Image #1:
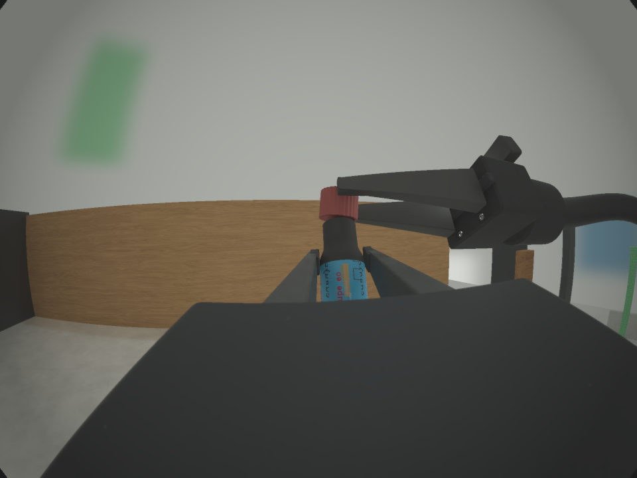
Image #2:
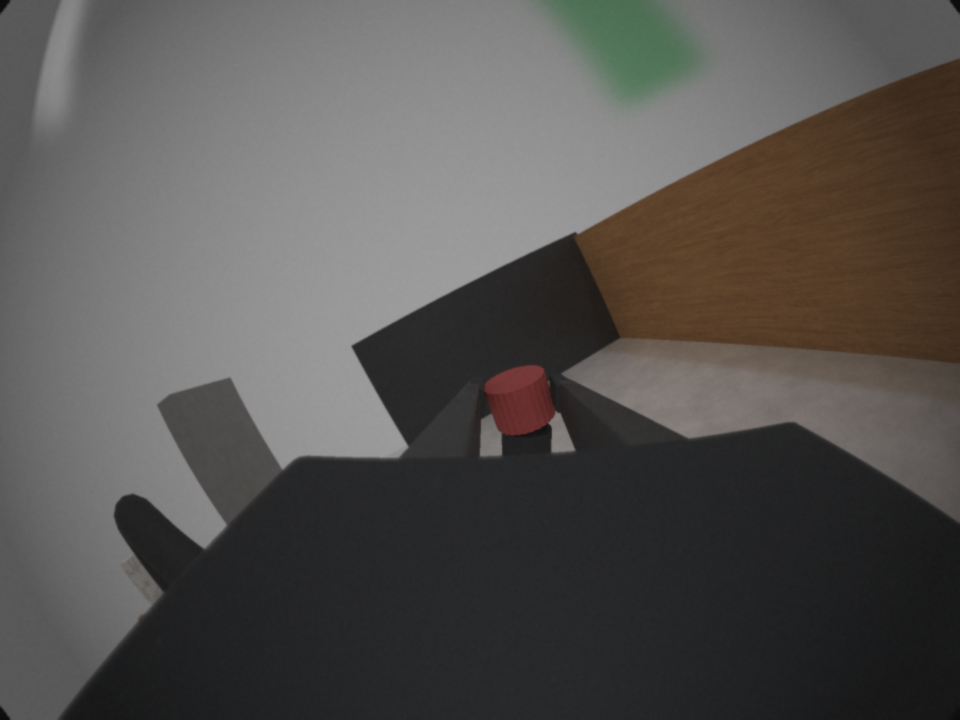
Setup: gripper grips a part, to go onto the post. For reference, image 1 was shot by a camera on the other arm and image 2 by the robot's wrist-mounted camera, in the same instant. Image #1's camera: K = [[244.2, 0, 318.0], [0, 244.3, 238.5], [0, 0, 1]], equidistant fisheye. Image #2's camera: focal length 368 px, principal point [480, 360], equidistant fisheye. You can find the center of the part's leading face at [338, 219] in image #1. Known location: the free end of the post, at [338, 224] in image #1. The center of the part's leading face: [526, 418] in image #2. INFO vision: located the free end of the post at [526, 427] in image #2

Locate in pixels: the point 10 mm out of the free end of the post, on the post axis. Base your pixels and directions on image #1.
[337, 212]

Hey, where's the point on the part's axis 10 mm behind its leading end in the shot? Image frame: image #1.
[338, 206]

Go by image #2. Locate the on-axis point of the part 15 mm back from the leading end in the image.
[517, 390]

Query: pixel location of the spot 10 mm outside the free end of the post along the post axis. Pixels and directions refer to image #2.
[526, 407]

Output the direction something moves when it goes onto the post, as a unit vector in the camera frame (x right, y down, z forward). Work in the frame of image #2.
[0.05, 0.98, 0.19]

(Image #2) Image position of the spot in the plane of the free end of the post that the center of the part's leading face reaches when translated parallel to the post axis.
[526, 427]

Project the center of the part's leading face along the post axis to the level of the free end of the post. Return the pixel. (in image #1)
[338, 224]

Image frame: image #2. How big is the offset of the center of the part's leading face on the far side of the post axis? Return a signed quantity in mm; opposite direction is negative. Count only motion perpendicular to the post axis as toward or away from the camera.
0

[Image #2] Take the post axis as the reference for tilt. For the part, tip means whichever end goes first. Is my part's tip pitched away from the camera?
Yes.

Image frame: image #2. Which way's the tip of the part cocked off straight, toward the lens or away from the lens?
Away

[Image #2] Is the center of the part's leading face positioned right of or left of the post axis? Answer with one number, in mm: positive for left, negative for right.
0

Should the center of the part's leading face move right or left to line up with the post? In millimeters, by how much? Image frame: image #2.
0 mm

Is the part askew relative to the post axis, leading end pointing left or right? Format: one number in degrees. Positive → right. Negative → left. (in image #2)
15

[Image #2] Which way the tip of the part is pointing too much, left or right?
It points too much to the right.
